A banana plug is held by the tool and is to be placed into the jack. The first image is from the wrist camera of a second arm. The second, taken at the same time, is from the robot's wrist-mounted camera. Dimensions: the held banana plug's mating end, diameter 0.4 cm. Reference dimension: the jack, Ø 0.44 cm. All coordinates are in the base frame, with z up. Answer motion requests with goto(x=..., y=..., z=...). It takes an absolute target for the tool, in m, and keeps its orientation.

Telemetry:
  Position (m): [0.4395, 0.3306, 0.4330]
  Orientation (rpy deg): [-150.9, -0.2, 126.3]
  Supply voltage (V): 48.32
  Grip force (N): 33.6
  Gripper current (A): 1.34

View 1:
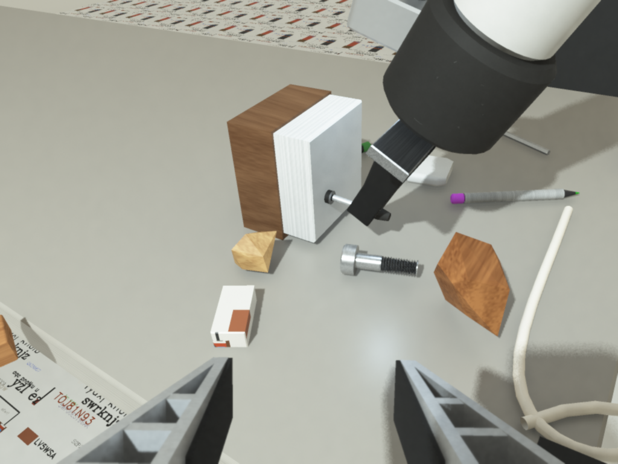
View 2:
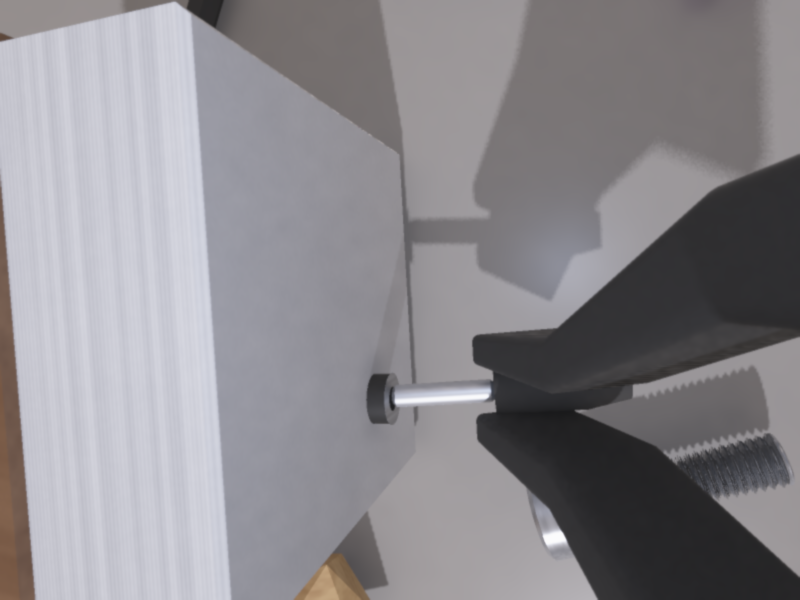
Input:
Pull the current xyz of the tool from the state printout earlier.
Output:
[0.4395, 0.3306, 0.4330]
